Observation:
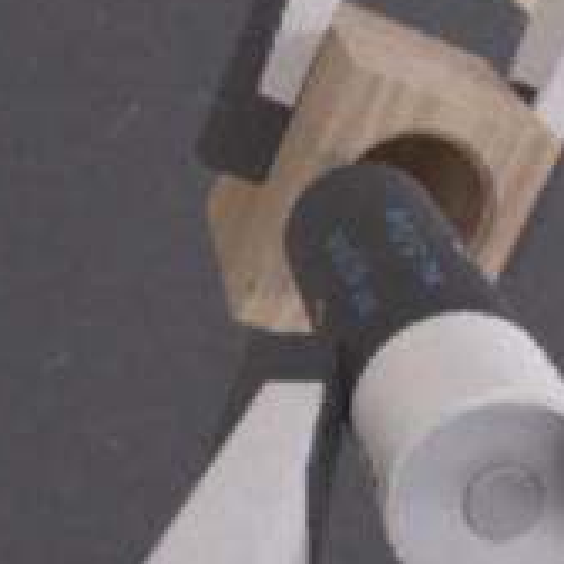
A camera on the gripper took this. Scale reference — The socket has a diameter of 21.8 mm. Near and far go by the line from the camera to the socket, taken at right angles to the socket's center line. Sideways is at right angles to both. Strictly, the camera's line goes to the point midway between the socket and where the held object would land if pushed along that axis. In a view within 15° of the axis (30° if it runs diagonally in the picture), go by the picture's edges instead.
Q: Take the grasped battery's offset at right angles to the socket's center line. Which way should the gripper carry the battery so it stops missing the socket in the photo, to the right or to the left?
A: It should carry it to the right.
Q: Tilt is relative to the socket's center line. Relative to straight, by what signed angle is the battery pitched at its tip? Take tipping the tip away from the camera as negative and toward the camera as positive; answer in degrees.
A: -3°
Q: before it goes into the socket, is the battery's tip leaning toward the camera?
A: no
